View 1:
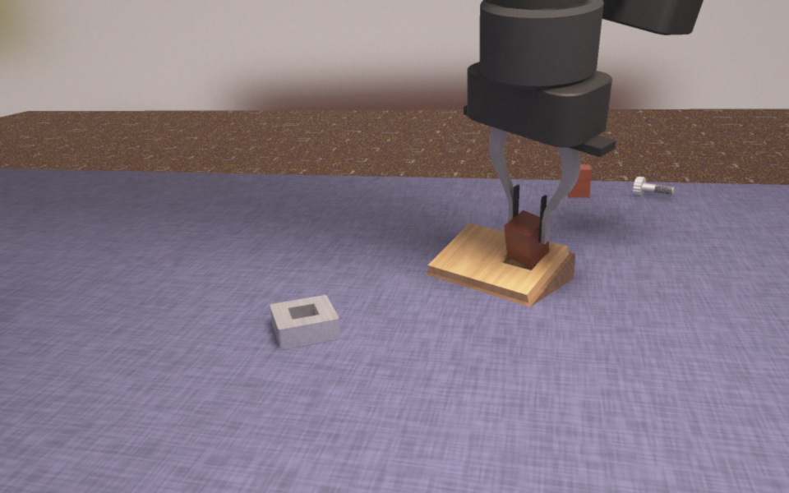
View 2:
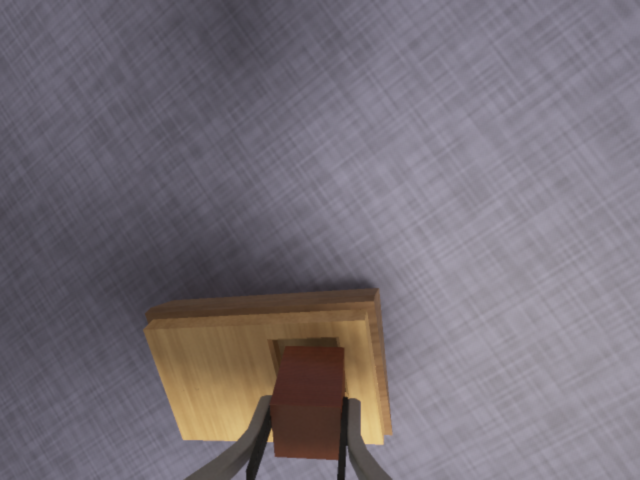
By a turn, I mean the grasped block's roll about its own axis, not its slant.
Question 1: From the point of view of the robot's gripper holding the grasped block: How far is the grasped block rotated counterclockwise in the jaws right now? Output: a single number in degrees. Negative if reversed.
0
